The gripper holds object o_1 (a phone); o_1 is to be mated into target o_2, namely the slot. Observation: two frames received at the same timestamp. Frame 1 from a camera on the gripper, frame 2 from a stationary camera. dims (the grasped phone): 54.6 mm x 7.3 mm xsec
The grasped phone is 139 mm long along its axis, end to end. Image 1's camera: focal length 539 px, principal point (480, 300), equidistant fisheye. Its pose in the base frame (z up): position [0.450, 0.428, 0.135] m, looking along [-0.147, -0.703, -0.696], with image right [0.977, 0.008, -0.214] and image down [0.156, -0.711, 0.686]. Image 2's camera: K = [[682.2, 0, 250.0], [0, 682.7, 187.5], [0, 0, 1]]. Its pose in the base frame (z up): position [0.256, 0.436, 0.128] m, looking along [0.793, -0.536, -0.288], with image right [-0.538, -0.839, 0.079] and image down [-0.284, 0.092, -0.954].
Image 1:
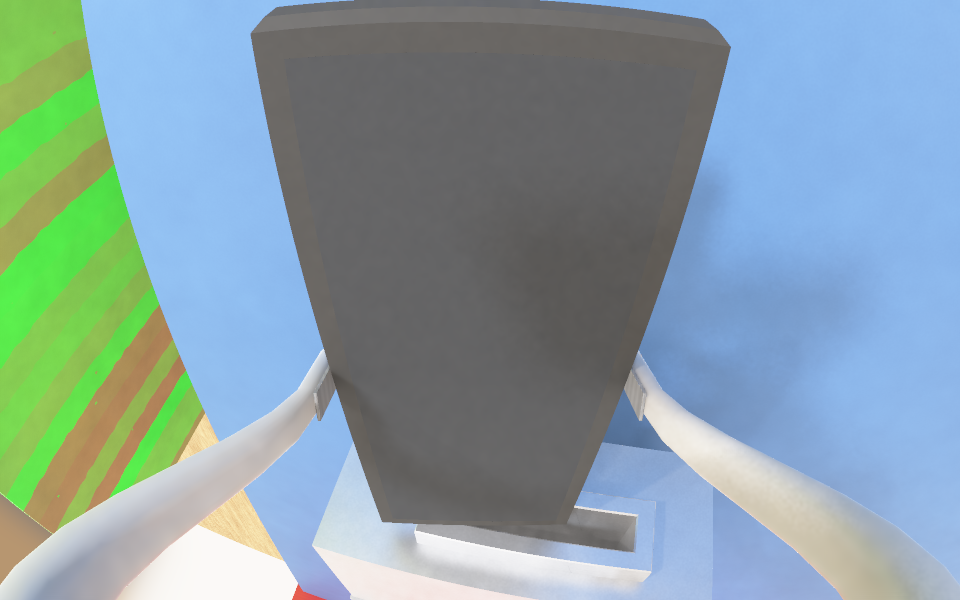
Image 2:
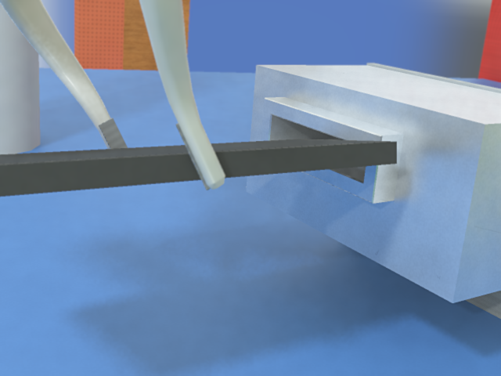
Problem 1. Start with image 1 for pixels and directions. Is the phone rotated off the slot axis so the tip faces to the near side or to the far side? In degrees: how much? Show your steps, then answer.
If it were straight, the phone would be seen about 22° from end-on
It's seen about 22° from end-on
Its tail end leans 22 - 22 = 0°
Answer: 0°

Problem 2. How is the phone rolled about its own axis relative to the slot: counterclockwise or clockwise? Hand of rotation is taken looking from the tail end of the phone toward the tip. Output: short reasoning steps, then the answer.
Across its tip, its midline runs from (388, 513) to (560, 515)
Matched to the slot, that would run from (391, 496) to (559, 531)
So it's rolled about 12° counterclockwise
Answer: counterclockwise

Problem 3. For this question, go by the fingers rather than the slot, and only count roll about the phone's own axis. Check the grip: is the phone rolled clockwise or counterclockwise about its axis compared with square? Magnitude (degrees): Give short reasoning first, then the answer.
Across its tip, its midline runs from (388, 513) to (560, 515)
Square in the fingers, that would run from (388, 513) to (560, 515)
So it's rolled about 0°
Answer: 0°

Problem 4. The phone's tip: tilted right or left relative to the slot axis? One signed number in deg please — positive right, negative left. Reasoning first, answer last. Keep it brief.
Tip at (474, 515)
50 mm back along its center line: (477, 432)
If it were straight, that would be at (474, 430)
The difference has a component of 3.8 px right
At about 4.5 px/mm, that's 3.8 / 4.5 = 0.8 mm
Its tail end leans asin(0.8 / 50) = 1° that way, so its tip points left
Answer: -1
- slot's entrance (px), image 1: (539, 519)
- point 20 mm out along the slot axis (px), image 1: (547, 492)
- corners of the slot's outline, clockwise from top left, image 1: (448, 483), (636, 515), (633, 551), (438, 518)
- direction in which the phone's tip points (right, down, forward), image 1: [-0.02, 0.70, 0.71]
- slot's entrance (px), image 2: (313, 145)
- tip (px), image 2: (345, 150)
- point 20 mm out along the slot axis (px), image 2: (270, 148)
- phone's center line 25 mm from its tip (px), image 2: (288, 153)
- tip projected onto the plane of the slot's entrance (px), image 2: (346, 149)
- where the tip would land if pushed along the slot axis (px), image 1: (474, 516)
